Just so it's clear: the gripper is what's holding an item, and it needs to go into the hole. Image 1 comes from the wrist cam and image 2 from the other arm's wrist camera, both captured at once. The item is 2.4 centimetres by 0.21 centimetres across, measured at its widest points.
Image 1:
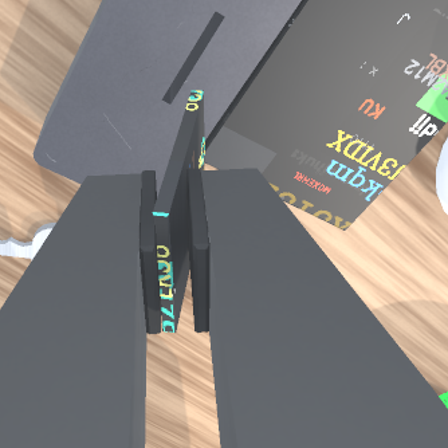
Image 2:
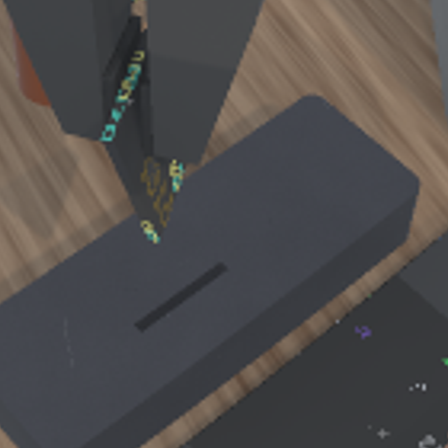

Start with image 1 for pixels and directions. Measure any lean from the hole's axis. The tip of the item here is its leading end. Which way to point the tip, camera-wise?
Away from the camera.
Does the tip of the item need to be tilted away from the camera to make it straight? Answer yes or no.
yes
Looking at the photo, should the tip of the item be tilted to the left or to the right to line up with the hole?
To the left.
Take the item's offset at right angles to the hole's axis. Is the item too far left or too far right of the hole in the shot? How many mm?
Left, 1 mm
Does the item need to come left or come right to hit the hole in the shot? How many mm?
Right, 1 mm
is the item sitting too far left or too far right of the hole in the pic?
too far left
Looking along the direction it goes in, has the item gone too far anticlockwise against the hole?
Yes
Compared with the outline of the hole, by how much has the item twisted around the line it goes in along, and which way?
Anticlockwise, 32°.
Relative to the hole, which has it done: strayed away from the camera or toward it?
away
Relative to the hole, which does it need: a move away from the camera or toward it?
toward
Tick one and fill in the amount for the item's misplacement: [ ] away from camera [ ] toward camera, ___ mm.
Away from camera, 1 mm
